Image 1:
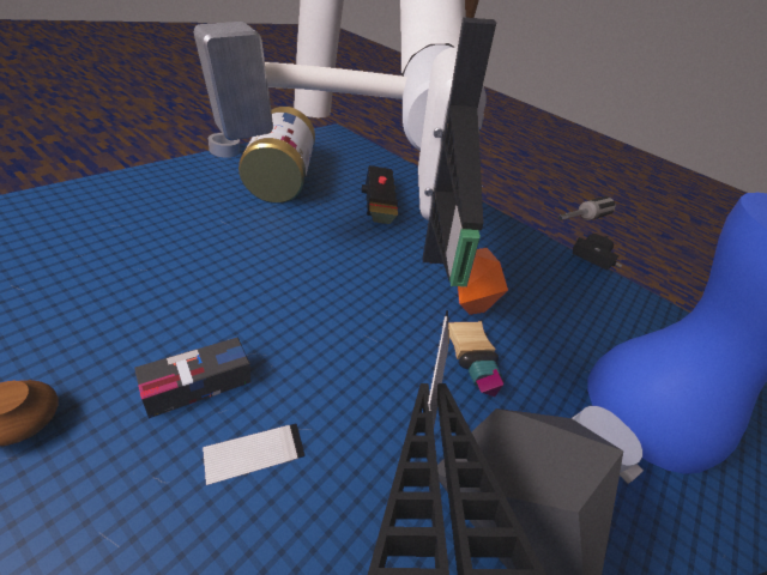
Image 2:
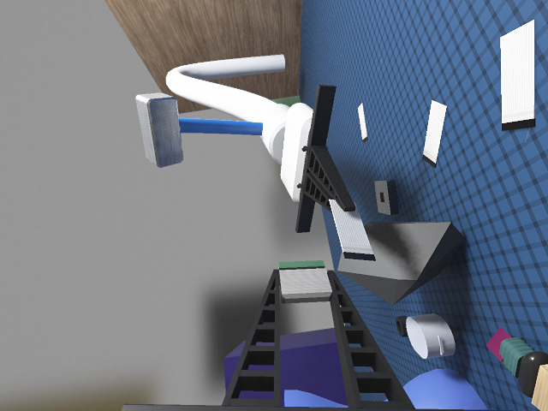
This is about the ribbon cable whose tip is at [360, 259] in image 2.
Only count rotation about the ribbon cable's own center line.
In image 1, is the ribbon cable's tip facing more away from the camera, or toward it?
Away
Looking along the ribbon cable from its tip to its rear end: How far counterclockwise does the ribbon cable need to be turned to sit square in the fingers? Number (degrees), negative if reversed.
7.0
